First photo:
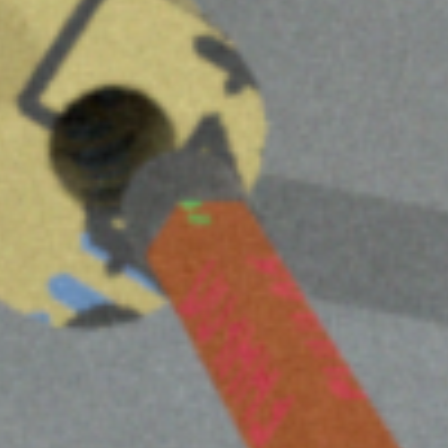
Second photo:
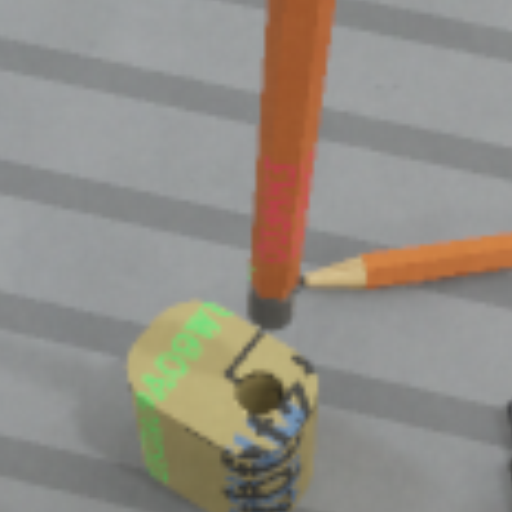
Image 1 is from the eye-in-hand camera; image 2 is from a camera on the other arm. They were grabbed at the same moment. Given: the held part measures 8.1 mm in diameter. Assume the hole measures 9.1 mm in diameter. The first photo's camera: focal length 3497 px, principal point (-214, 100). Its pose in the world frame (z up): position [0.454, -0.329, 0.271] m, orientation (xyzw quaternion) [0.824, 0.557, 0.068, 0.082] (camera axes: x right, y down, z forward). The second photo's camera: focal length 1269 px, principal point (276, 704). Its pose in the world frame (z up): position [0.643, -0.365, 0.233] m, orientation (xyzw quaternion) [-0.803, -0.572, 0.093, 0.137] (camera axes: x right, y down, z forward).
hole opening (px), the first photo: (112, 148)
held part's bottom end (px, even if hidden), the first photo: (179, 203)
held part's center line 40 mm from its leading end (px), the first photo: (314, 437)
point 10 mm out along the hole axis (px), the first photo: (129, 181)
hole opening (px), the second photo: (259, 391)
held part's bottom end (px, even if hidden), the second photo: (270, 312)
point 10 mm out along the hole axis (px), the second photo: (259, 360)
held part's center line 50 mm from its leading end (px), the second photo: (290, 108)
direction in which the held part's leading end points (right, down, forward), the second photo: [-0.06, 0.24, 0.97]
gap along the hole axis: 22 mm
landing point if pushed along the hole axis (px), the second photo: (270, 385)
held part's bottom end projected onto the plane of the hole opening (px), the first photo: (139, 129)
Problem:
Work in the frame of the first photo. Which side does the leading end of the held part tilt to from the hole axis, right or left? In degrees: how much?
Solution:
left, 3°
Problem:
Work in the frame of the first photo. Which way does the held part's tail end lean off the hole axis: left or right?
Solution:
right
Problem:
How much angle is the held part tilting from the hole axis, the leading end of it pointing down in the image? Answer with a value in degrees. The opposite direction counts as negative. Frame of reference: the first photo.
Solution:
-5
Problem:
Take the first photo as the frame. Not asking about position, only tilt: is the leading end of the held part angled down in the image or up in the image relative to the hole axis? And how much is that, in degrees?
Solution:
up, 5°
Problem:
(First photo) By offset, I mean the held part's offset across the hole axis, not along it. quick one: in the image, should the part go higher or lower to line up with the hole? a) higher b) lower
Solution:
b
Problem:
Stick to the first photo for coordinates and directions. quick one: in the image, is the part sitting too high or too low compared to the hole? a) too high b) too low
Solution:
a
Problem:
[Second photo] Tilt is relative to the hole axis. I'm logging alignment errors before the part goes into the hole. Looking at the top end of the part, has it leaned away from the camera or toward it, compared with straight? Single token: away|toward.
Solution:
toward
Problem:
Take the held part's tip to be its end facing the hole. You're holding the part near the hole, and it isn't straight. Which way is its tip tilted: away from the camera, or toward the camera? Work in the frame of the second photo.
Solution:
away
